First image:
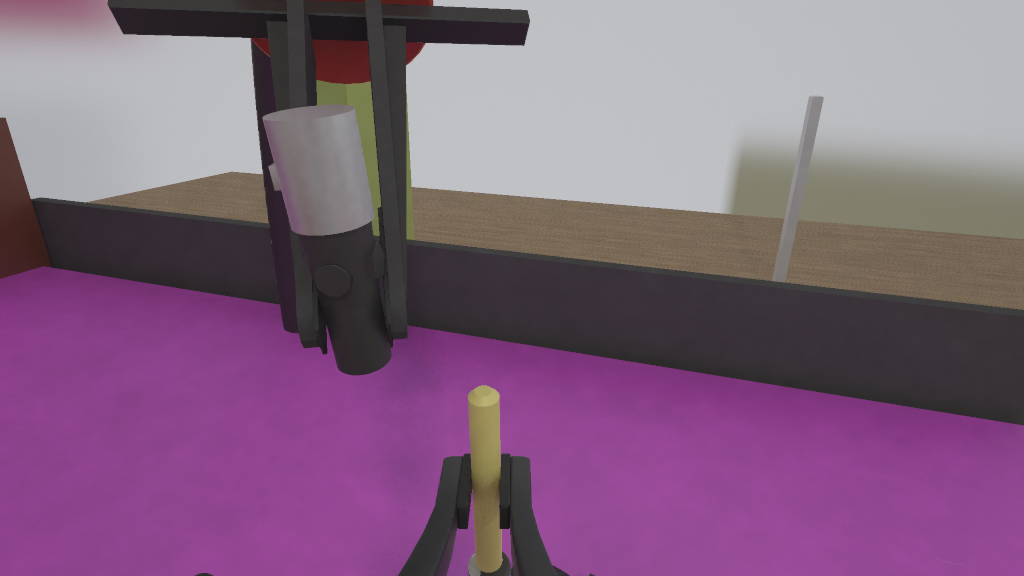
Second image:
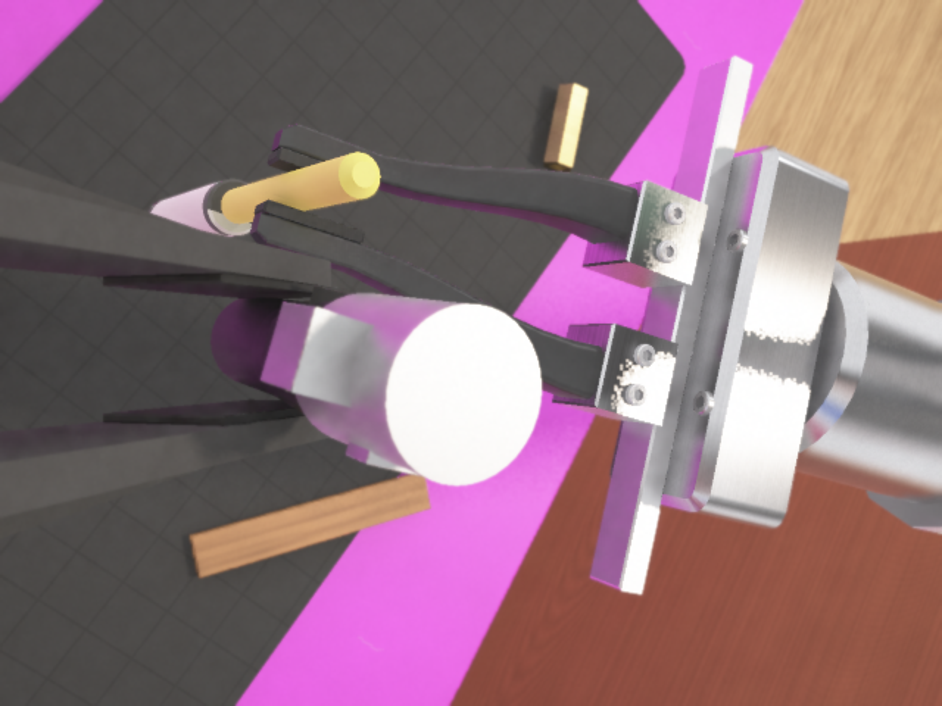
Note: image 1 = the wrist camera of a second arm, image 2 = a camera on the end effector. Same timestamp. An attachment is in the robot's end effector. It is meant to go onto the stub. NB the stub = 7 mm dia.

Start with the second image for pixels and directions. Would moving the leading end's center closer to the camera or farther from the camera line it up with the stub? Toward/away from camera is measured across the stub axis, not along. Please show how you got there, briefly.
The second image: leading end at x=254, y=340, stub at x=364, y=174
The first image: leading end at x=364, y=360, stub at x=483, y=390
Let g be the gap along the axis, d the offset away from the second image's camera, and s the offset downward in the second image
s ≈ 22.2 mm
In the second image it looks -21.0 mm out along the axis: 0.46 g + 0.87 d - 0.14 s = -21.0
In the first image it looks 8.4 mm out along the axis: 0.79 g - 0.58 d - 0.2 s = 8.4
Solving: g = 0.8 mm, d = -21.0 mm
Answer: Farther

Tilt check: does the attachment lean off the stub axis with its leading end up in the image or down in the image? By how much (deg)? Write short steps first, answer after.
Leading end at x=254, y=340
50 mm back along its center line: x=430, y=385
If it were straight, that would be at x=434, y=355
The difference has a component of 29.2 px down in the image
At about 10.08 px/mm, that's 29.2 / 10.08 = 2.9 mm
Its back end leans asin(2.9 / 50) = 3° that way, so its leading end points up in the image
Answer: 3 deg up

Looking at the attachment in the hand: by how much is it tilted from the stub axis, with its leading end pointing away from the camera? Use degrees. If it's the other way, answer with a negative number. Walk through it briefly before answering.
If it were straight, the attachment would be seen about 20° from end-on
It's seen about 20° from end-on
Its back end leans 20 - 20 = 0°
Answer: 0
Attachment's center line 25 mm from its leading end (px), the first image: x=343, y=264
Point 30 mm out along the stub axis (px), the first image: x=479, y=267
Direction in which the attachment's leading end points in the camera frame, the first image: [0.06, 0.89, 0.46]
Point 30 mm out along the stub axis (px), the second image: x=471, y=147
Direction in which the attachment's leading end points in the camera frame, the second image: [-0.53, -0.10, 0.84]
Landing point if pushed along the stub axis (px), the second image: x=252, y=339
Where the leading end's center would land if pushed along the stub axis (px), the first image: x=365, y=363
